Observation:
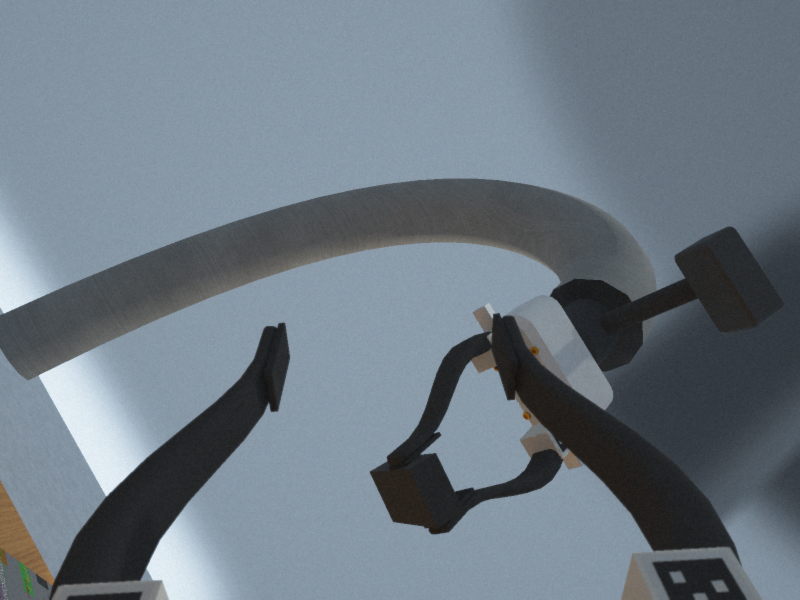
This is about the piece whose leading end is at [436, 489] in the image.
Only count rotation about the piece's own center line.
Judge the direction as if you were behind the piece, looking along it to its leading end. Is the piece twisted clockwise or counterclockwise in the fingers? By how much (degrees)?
6 degrees counterclockwise
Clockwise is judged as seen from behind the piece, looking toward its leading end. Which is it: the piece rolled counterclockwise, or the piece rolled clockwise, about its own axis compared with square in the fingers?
Counterclockwise
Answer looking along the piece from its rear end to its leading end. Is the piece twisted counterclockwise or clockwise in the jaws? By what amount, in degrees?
6 degrees counterclockwise
